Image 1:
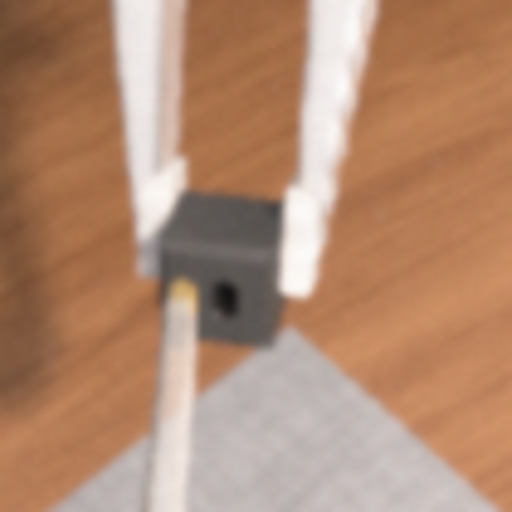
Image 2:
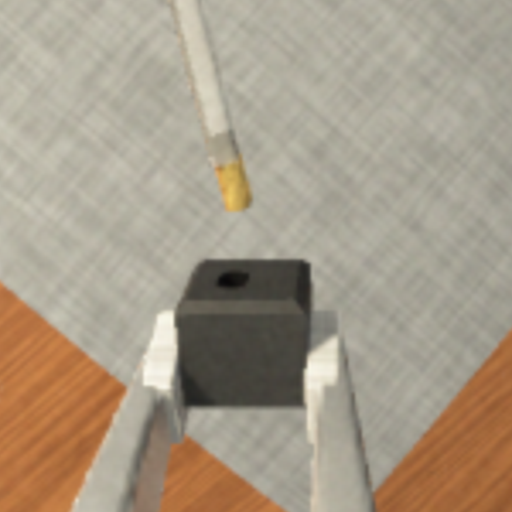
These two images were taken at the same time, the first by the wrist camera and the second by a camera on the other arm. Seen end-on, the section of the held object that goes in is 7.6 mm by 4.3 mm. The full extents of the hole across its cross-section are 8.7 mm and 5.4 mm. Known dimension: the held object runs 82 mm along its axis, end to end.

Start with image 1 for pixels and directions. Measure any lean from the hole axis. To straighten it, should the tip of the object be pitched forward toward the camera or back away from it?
The tip should be pitched forward toward the camera.
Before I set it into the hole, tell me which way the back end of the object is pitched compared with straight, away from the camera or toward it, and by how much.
Toward the camera by 7°
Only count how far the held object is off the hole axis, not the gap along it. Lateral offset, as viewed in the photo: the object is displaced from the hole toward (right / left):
Left
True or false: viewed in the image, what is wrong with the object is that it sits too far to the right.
False
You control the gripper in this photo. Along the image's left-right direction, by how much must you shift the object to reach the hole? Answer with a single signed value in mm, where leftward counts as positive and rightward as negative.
-7 mm
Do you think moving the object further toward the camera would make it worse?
Yes
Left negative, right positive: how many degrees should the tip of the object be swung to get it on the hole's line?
9°
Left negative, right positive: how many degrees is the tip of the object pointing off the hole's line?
-9°
